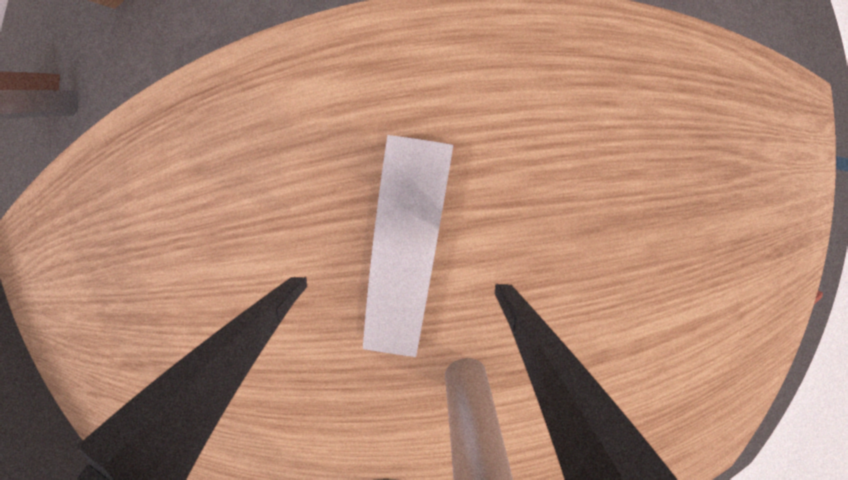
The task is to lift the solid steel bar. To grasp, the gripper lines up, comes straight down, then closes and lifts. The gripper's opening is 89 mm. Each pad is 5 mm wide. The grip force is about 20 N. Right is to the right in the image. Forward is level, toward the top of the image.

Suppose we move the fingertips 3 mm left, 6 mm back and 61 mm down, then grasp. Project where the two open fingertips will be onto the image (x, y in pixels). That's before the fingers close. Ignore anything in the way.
(335, 254) and (470, 259)

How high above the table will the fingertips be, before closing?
9 mm

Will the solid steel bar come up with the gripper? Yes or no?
Yes
